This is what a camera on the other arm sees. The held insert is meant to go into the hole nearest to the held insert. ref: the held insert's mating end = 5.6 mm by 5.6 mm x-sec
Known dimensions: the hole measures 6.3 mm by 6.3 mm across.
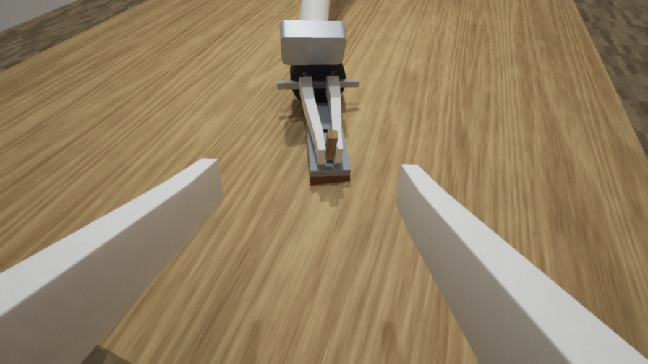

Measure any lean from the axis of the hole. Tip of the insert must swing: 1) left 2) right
2
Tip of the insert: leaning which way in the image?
Left
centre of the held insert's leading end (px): [327, 159]
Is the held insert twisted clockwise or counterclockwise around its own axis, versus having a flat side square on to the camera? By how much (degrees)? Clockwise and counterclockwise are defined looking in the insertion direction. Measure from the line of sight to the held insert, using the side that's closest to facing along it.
Can't tell exactly from this view: probably between 25 degrees clockwise and 34 degrees counterclockwise. I'd look again from closer, or from another side.
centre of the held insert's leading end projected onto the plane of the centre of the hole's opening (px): [327, 165]
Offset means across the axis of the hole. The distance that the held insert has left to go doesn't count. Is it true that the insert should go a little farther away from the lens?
Yes
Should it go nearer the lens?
No
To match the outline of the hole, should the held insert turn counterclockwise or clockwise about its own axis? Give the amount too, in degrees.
Can't tell exactly from this view: somewhere between 16 degrees clockwise and 43 degrees counterclockwise. A closer look or another angle would help.
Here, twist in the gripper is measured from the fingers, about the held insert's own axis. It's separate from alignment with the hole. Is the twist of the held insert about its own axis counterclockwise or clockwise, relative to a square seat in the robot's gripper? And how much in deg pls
Can't tell exactly from this view: somewhere between 12 degrees clockwise and 47 degrees counterclockwise. A closer look or another angle would help.
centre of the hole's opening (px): [329, 161]
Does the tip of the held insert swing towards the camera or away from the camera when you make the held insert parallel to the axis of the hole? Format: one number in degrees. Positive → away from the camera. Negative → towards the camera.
-1
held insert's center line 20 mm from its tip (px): [330, 144]
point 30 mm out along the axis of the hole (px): [332, 139]
